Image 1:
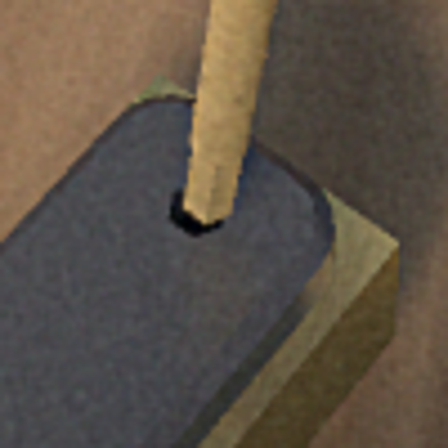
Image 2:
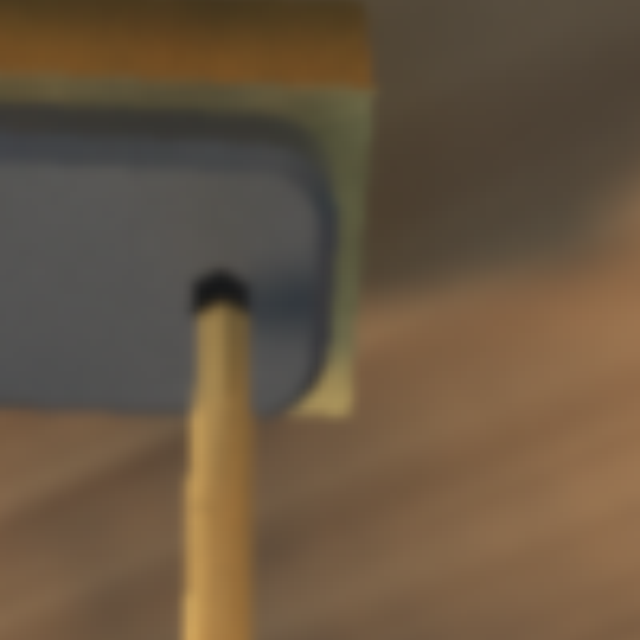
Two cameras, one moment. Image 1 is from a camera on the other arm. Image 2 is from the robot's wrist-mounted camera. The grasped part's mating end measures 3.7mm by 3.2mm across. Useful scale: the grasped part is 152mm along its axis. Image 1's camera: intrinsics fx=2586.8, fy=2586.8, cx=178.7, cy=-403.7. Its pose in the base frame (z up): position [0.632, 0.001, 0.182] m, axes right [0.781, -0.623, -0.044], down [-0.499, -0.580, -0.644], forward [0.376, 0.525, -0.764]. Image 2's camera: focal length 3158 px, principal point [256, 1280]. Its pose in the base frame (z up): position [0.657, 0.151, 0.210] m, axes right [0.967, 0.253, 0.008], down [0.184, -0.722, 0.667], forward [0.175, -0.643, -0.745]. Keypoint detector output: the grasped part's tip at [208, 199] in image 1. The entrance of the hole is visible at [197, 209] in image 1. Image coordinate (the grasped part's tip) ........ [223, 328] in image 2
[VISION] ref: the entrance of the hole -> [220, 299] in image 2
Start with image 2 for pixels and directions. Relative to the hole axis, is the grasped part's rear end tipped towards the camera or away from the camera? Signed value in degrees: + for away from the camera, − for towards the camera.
+8

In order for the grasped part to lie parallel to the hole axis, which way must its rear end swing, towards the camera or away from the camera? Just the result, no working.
towards

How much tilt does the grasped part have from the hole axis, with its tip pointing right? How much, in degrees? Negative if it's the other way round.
+1

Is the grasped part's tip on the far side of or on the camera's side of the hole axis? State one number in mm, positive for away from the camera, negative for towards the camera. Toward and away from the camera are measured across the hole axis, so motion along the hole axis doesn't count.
+1

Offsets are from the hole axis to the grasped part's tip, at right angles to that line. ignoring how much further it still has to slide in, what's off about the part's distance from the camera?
it's too far

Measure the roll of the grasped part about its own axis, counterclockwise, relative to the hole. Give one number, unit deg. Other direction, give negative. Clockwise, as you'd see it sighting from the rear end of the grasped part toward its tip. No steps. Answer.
+1
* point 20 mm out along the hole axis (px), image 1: [185, 60]
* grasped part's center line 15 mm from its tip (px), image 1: [225, 107]
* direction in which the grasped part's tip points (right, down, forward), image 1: [-0.06, 0.57, 0.82]
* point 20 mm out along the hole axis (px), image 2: [219, 449]
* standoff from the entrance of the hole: 2 mm
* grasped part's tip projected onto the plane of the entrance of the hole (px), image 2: [223, 312]
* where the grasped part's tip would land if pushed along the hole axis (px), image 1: [210, 214]

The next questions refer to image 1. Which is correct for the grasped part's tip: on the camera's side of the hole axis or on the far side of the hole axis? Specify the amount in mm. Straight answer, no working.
0 mm
